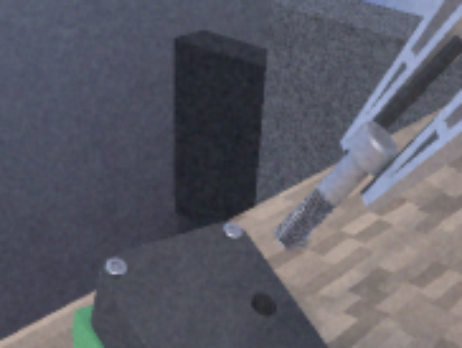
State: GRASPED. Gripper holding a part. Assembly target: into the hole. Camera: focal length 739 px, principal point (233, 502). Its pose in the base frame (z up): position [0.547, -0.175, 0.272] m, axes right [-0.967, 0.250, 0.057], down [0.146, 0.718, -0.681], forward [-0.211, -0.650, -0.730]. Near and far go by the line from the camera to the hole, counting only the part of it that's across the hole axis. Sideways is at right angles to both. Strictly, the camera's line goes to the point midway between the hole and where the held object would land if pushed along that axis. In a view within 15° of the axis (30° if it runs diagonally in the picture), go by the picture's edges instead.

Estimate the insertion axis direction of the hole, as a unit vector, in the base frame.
[0.15, -0.36, -0.92]

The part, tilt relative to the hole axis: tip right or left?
Left

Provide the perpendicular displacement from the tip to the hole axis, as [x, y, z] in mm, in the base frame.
[-1.7, 3.0, -1.4]

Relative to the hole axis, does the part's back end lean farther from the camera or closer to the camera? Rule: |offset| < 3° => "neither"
Farther

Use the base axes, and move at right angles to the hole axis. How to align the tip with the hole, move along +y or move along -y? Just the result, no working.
+y

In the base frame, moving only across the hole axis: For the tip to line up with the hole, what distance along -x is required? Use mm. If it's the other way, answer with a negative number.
2
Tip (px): (284, 239)
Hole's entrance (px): (263, 304)
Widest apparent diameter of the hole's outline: 28 px
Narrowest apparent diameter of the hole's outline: 21 px
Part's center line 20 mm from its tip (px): (332, 190)
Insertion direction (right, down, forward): [-0.29, 0.39, 0.87]
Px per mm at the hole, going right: 3.2
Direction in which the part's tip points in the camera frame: [-0.60, 0.42, 0.68]
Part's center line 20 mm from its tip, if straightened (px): (310, 186)
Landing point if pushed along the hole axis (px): (256, 295)
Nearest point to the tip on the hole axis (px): (292, 249)
